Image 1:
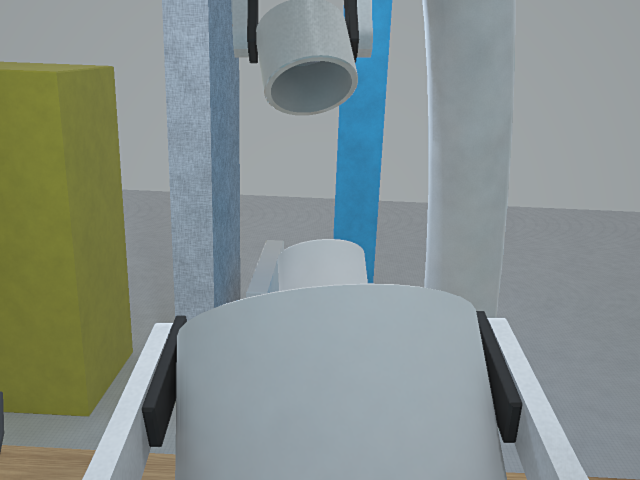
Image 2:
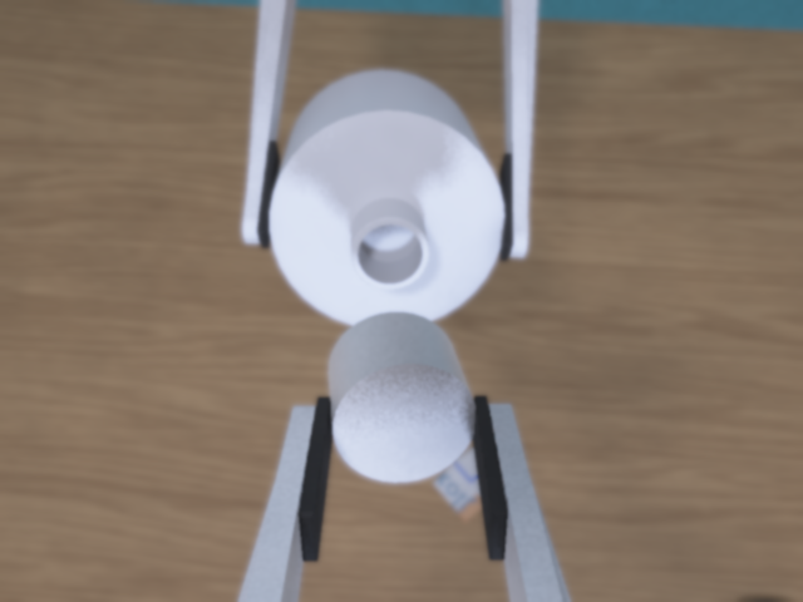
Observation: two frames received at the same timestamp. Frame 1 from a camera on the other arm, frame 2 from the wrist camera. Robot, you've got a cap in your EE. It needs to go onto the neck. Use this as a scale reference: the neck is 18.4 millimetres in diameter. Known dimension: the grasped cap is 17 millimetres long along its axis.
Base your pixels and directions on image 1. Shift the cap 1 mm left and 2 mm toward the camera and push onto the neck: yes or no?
No. Tilt the cap's back end 5° right, pivoting on its leading end. Then make that move, and push it straight on.

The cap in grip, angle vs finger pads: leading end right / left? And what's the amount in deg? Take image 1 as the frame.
right, 7°
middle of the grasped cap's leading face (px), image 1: (311, 88)
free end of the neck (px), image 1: (320, 255)
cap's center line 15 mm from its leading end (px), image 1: (302, 39)
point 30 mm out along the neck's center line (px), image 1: (310, 134)
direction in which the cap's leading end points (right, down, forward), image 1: [0.16, 0.91, -0.38]
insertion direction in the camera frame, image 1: [0.08, 0.92, -0.39]
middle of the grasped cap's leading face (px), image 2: (392, 367)
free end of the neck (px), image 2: (390, 255)
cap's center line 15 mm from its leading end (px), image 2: (403, 416)
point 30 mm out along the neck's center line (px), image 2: (396, 317)
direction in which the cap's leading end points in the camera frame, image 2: [-0.13, -0.45, 0.88]
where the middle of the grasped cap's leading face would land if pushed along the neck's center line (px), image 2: (384, 263)
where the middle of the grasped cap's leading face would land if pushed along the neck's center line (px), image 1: (326, 258)
